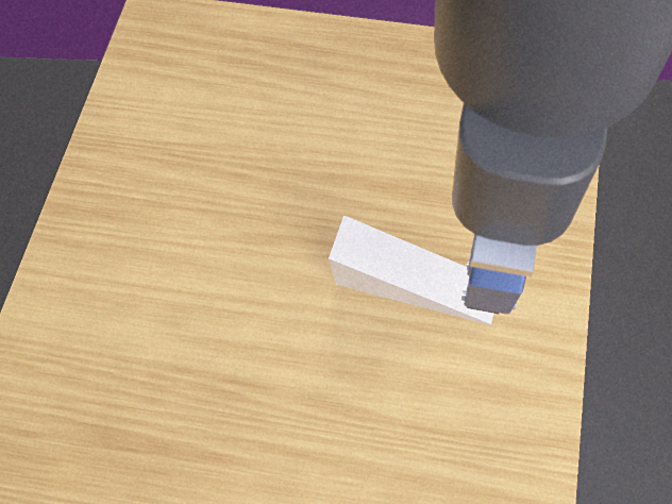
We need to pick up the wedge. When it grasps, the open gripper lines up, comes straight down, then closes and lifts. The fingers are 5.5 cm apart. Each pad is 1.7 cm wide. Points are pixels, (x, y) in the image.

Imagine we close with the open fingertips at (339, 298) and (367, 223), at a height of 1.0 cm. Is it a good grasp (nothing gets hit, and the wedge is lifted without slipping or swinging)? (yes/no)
yes
